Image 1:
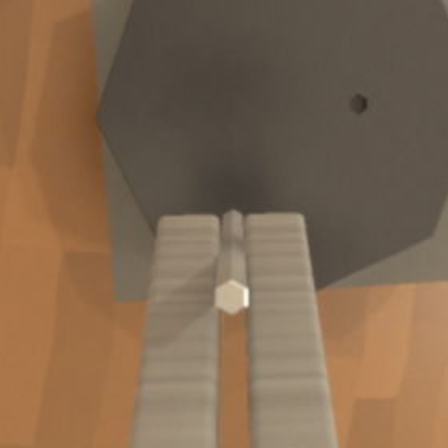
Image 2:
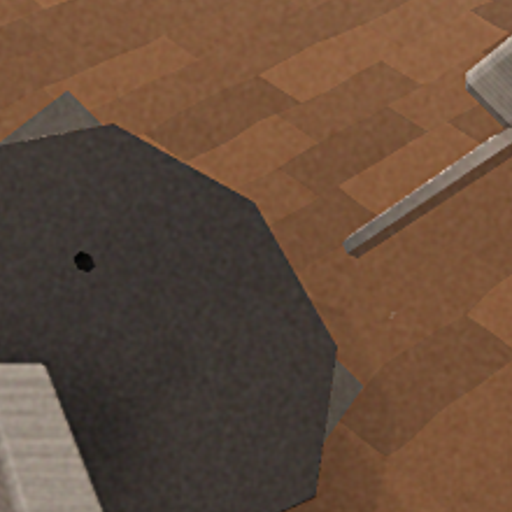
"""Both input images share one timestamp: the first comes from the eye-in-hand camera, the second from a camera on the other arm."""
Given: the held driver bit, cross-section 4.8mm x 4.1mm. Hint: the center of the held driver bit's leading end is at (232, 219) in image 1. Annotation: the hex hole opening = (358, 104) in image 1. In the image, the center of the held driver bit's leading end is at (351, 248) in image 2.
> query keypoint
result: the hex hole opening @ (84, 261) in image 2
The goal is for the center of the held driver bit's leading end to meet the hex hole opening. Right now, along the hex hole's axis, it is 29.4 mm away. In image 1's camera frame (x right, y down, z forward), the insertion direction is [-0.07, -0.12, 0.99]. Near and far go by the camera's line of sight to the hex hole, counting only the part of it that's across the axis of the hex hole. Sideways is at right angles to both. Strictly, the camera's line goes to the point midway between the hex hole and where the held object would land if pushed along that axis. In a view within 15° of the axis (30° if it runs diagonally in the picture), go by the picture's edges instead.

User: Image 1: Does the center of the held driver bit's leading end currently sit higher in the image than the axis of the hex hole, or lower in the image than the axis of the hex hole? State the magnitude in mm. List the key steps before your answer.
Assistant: Tip at (232, 219), hex hole at (358, 104)
Gap along the axis ≈ 29.4 mm
Pushed straight in, it lands at (233, 204)
Its miss has a component of 99.9 px toward the bottom of the picture
Scale that way ≈ 3.9 px/mm
Offset = 99.9 / 3.9 = 25.6 mm
Final answer: 25.6 mm lower

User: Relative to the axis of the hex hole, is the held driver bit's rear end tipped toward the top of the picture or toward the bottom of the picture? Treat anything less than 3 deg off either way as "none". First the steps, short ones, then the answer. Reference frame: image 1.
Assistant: Tip at (232, 219)
50 mm back along its center line: (231, 262)
If it were straight, that would be at (231, 262)
The difference has a component of 0.0 px toward the bottom of the picture
At about 6.15 px/mm, that's 0.0 / 6.15 = 0.0 mm
Its rear end leans asin(0.0 / 50) = 0° that way
Final answer: none
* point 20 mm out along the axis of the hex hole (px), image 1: (371, 103)
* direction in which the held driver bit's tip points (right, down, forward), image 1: [-0.07, -0.12, 0.99]
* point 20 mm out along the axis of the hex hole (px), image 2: (135, 211)
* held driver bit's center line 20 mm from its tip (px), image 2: (435, 191)
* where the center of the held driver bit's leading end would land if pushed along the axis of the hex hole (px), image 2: (253, 314)
